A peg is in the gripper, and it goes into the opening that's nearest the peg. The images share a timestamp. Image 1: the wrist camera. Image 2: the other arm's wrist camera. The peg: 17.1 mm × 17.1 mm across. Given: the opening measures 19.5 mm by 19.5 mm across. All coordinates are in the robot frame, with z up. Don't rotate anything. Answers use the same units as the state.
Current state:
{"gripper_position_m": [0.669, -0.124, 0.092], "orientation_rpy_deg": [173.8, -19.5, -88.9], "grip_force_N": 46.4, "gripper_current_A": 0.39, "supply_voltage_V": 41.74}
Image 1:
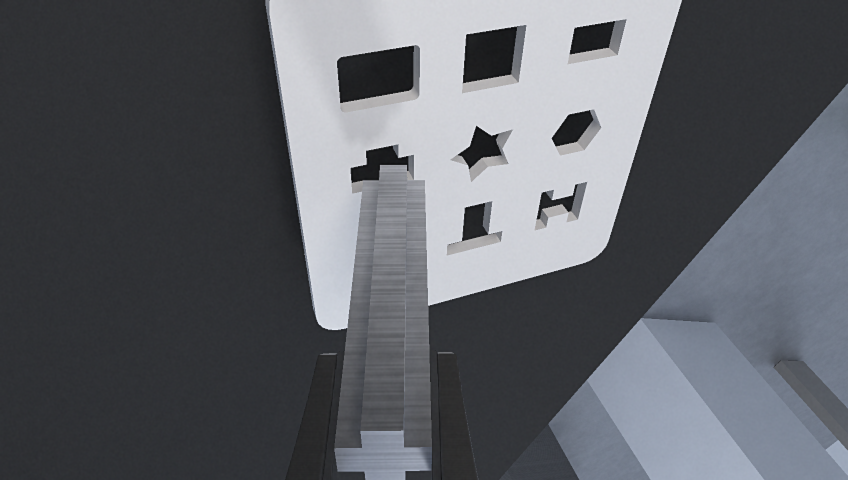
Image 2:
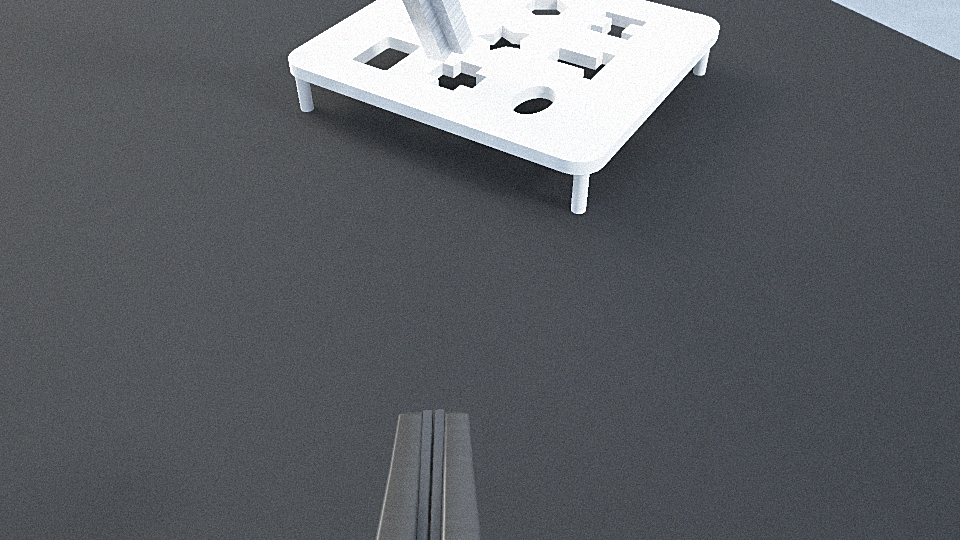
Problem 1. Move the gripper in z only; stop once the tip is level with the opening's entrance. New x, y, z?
[0.669, -0.124, 0.080]
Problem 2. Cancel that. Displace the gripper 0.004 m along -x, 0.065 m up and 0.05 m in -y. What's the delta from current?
[-0.004, -0.050, 0.065]
